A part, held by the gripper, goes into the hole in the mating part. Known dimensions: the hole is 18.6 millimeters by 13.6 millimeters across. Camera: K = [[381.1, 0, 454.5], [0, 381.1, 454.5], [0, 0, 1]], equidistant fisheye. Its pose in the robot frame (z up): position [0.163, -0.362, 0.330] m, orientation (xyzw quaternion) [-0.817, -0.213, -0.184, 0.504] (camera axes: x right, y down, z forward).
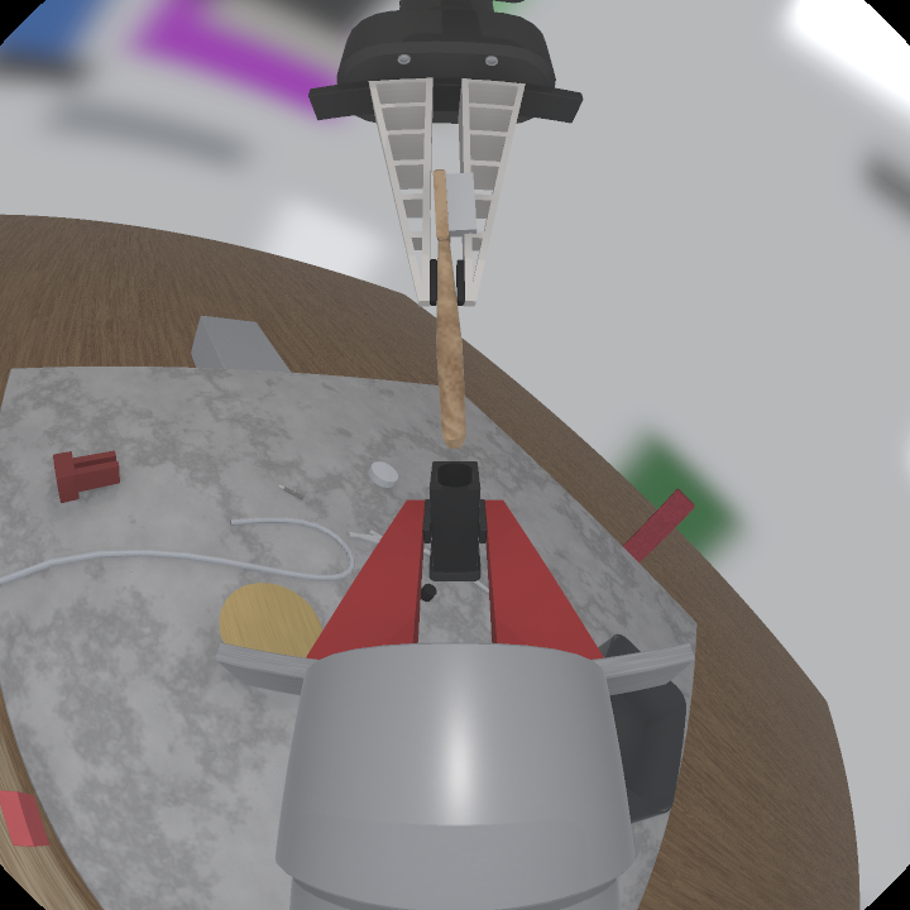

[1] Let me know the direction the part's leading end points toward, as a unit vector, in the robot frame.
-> [0.58, -0.09, -0.81]
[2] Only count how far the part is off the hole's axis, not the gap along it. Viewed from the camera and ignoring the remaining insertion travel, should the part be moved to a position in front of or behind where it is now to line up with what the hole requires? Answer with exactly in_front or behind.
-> in_front
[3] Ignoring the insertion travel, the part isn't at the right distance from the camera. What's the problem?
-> It's too far from the camera.
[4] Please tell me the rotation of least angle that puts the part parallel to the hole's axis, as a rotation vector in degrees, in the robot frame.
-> [5, 4, 3]
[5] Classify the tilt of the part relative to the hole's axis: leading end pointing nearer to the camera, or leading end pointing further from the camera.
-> nearer
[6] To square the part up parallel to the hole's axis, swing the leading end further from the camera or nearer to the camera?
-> further
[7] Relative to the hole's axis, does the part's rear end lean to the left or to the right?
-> left
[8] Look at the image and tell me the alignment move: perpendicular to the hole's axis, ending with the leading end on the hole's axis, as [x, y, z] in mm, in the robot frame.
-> [0.5, -2.9, 0.2]
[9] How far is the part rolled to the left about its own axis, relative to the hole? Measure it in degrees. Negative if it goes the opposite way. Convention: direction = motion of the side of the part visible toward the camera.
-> 2
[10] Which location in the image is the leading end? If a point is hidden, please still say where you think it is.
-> (454, 445)
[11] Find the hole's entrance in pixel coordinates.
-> (455, 474)
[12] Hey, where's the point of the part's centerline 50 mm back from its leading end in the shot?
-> (447, 301)
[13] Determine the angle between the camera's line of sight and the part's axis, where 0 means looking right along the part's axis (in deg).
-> 73°
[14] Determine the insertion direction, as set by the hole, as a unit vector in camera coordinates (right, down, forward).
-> [0.00, 0.91, 0.42]
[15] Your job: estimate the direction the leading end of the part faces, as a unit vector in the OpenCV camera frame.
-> [0.05, 0.95, 0.32]
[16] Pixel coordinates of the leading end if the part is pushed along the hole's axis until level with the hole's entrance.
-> (454, 470)
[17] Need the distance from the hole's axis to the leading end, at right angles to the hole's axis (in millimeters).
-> 3.0 mm
